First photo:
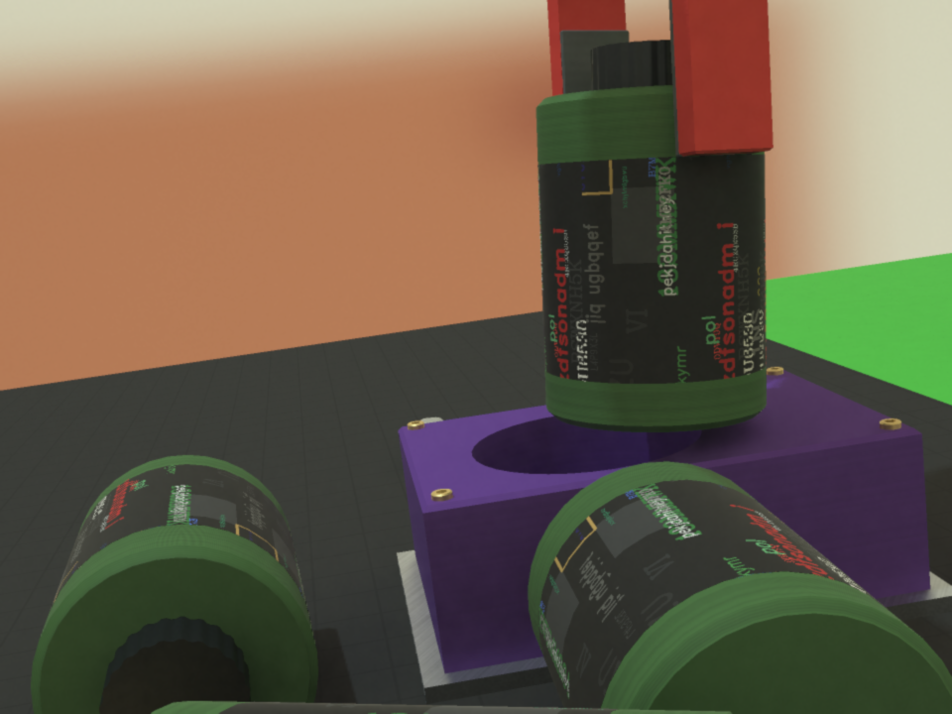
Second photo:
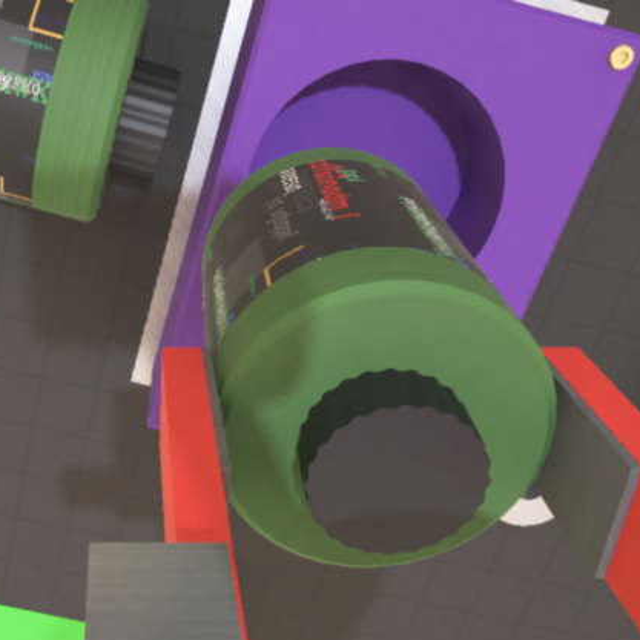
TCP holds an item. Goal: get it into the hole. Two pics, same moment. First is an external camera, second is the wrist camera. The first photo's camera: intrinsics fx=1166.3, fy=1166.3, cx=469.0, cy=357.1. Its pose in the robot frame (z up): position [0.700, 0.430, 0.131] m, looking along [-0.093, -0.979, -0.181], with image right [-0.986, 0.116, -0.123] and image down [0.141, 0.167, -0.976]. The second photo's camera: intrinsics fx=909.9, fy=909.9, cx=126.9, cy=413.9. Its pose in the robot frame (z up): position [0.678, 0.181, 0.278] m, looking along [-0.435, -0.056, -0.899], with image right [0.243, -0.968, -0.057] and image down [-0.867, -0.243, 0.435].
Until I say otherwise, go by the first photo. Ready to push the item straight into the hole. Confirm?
Not yet. Tilt the item's back end 4° left and 3° toward the camera, pivoting on its leading end. Shift the item 20 mm left and 5 mm away from the camera. Then slide it straight in.
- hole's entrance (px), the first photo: x=585, y=439
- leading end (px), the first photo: x=654, y=411
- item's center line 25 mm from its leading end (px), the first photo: x=652, y=318
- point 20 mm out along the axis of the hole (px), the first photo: x=577, y=368
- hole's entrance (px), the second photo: x=373, y=195
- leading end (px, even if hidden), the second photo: x=318, y=262
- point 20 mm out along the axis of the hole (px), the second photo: x=389, y=214
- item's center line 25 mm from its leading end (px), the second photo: x=333, y=303
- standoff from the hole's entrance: 7 mm
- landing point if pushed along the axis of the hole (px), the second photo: x=314, y=254
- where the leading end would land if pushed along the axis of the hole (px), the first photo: x=657, y=437
